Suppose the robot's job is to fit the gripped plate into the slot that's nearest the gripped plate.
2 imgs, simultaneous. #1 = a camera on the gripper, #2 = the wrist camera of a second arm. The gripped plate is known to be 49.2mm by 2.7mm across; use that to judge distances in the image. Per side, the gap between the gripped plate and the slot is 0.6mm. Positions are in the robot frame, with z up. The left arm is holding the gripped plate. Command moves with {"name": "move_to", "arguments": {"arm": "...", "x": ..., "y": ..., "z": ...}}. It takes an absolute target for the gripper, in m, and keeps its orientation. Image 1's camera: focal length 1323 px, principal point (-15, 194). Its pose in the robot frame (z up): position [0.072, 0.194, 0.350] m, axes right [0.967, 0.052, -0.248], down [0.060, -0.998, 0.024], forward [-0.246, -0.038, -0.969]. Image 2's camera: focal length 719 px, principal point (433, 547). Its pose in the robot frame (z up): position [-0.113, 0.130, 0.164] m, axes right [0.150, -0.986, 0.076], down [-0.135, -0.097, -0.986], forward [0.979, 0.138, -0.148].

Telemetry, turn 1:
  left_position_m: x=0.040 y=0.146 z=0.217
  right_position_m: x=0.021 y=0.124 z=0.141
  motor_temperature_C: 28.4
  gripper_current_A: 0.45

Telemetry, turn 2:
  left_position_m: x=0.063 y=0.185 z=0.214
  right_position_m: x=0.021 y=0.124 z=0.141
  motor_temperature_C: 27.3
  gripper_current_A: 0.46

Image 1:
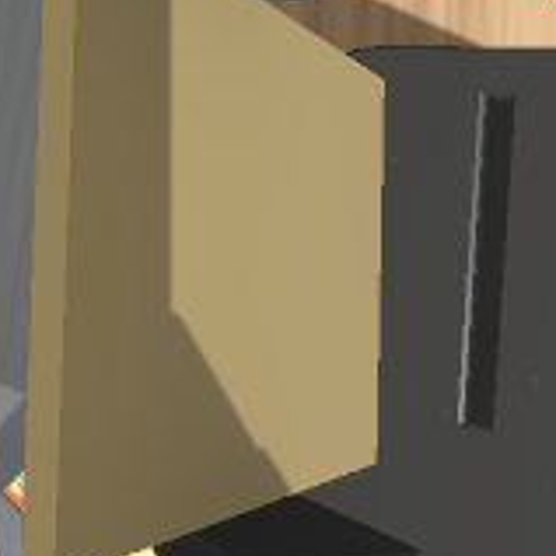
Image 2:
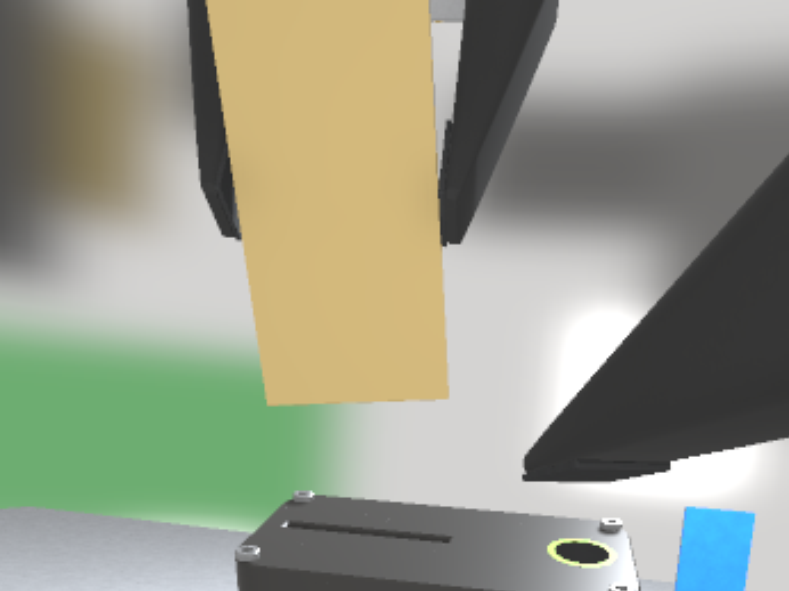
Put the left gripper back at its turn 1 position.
{"name": "move_to", "arguments": {"arm": "left", "x": 0.040, "y": 0.146, "z": 0.217}}
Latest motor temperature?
27.3 C
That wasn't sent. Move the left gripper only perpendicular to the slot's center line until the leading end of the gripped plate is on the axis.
{"name": "move_to", "arguments": {"arm": "left", "x": 0.070, "y": 0.185, "z": 0.216}}
